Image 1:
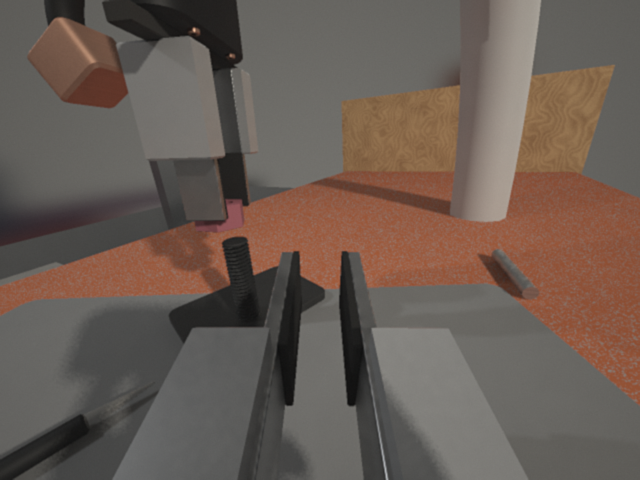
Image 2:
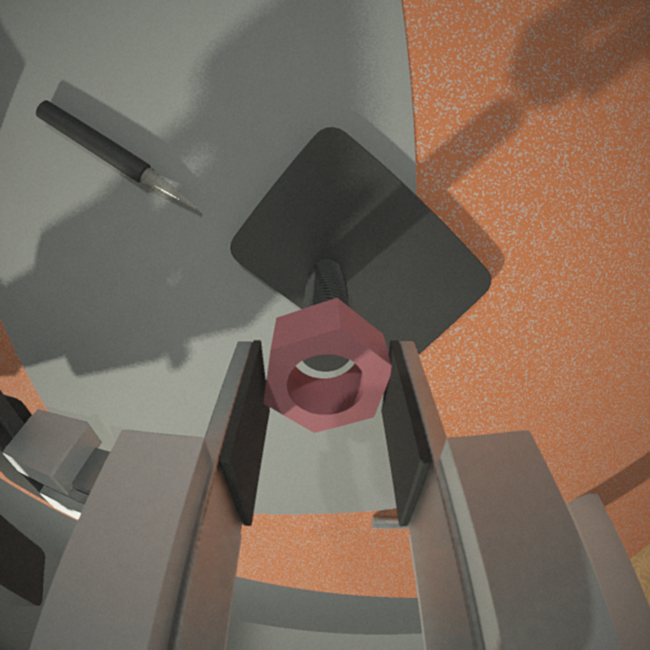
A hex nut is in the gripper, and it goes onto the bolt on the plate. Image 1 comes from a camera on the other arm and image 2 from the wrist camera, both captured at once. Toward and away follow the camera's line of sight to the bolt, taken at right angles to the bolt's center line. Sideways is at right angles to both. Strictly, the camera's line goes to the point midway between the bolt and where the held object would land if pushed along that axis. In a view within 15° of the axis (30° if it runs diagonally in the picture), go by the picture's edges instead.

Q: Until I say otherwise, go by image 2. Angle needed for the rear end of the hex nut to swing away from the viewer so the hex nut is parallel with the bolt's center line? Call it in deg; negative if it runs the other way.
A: -0.5
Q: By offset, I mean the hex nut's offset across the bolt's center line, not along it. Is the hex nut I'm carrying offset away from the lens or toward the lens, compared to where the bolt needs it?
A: It's offset toward the lens.
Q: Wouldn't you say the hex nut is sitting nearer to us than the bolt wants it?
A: Yes
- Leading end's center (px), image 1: (221, 225)
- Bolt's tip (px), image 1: (234, 240)
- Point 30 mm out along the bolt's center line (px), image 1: (225, 191)
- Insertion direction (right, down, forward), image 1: [0.06, 0.93, 0.37]
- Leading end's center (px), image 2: (324, 351)
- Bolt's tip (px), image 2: (325, 350)
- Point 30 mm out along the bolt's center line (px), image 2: (323, 429)
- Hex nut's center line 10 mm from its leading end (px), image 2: (325, 376)
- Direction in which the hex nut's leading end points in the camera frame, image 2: [-0.03, -0.50, 0.87]
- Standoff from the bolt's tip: 9.7 mm
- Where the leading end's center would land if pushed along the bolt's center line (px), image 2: (325, 331)
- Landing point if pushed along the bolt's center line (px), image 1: (225, 240)
